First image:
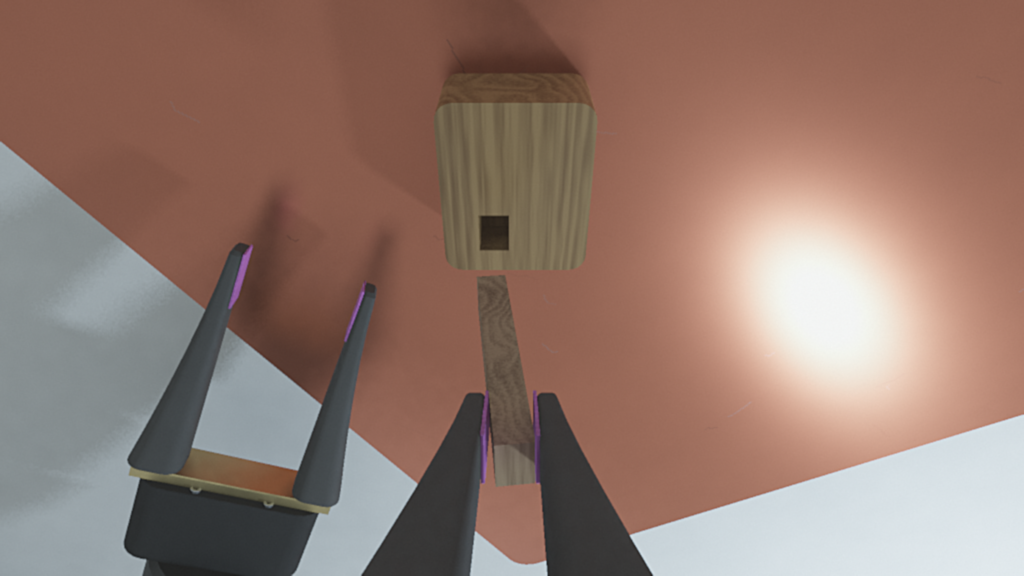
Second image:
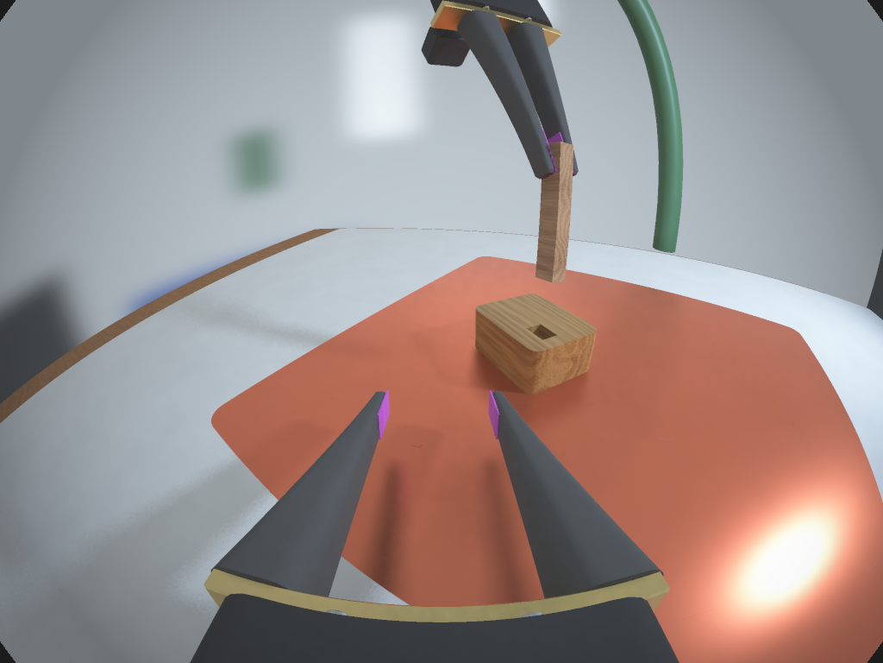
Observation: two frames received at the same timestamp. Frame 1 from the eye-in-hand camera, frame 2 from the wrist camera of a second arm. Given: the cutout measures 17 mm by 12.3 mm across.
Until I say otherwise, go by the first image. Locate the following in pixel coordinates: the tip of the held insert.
[491, 293]
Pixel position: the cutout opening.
[494, 233]
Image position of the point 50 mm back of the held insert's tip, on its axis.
[504, 386]
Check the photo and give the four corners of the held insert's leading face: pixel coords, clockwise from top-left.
[476, 276], [505, 274], [505, 309], [478, 311]
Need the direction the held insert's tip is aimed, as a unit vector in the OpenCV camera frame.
[-0.11, -0.53, 0.84]
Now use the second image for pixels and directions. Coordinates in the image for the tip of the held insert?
[549, 279]
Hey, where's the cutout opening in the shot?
[541, 331]
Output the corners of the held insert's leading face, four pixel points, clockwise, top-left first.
[535, 277], [547, 276], [564, 281], [552, 282]
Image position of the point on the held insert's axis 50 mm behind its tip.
[556, 194]
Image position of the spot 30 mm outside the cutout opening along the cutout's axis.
[546, 287]
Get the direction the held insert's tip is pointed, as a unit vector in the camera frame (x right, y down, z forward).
[-0.02, 0.93, 0.36]
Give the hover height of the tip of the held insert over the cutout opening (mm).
36.2 mm
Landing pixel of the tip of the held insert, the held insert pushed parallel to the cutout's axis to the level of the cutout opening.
[544, 333]
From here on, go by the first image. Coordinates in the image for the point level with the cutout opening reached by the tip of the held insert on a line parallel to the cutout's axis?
[494, 238]
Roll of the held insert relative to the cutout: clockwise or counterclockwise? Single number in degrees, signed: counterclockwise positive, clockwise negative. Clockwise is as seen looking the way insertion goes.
0.0
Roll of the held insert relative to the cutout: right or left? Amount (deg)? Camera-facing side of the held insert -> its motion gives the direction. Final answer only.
0.0°
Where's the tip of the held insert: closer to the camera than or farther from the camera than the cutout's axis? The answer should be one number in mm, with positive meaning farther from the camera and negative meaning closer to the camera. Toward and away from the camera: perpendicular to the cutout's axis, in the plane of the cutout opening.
2.5
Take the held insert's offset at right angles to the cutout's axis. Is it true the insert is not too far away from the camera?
No
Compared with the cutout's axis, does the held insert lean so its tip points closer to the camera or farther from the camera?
Farther
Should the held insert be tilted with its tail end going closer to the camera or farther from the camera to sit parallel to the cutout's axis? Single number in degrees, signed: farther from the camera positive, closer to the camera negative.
5.9
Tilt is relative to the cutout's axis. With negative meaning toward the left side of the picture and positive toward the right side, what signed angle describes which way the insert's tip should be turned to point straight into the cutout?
+5.9°
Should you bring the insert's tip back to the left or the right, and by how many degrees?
The right, 5.9°
